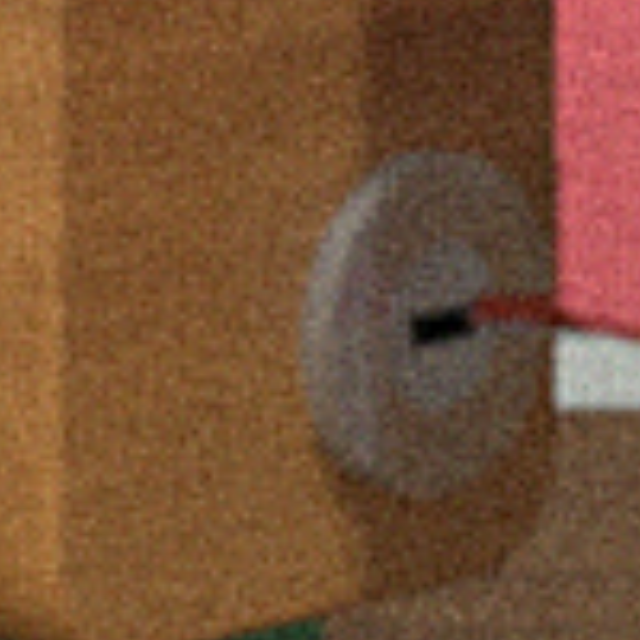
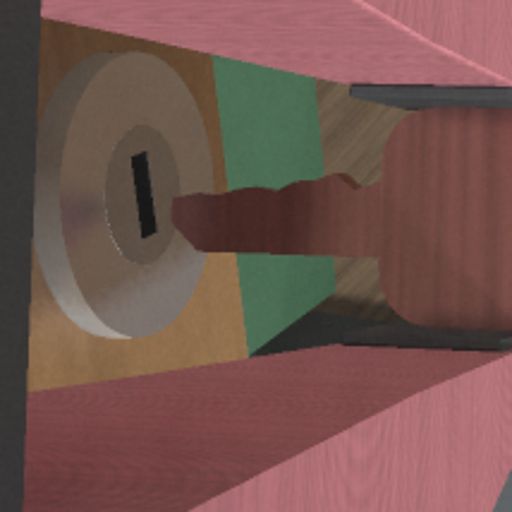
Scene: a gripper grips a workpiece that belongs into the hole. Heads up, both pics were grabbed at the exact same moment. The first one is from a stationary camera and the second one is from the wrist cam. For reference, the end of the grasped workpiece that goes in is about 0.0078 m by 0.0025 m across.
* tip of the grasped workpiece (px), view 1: (478, 312)
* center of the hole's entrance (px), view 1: (442, 326)
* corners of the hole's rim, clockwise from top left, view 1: (409, 314), (476, 301), (475, 337), (409, 351)
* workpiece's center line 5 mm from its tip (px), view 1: (526, 314)
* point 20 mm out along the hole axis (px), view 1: (635, 358)
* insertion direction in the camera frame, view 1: [-0.75, -0.13, 0.65]
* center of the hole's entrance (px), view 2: (143, 195)
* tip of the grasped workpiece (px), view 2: (179, 210)
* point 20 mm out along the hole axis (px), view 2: (333, 195)
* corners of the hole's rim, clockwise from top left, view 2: (130, 157), (146, 150), (157, 231), (141, 240)
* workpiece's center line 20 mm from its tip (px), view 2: (364, 215)
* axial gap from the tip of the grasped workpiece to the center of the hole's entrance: 5 mm
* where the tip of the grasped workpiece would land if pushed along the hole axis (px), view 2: (135, 210)
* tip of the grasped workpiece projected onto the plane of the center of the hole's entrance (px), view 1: (434, 305)
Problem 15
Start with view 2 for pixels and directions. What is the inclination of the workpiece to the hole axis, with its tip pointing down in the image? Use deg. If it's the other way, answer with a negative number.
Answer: -1.0
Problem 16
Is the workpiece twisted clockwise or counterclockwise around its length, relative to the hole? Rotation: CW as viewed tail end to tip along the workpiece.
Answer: clockwise
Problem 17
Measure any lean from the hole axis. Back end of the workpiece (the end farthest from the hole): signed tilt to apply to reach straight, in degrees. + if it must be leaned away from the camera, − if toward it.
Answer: 5.1°
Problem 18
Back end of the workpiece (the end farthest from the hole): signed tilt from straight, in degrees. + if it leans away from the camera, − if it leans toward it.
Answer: -5.1°
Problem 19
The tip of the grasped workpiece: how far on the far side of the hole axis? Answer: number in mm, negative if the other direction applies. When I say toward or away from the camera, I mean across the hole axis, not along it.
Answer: -2
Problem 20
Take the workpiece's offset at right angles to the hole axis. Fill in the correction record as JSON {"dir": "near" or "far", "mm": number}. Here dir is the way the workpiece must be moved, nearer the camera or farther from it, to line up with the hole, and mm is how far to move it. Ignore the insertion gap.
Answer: {"dir": "far", "mm": 2}
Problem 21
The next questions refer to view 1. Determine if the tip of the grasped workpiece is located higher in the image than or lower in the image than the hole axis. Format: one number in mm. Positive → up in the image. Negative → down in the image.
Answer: +2
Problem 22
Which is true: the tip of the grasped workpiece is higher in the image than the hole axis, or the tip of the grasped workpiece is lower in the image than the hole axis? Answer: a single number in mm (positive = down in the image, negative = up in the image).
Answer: -2
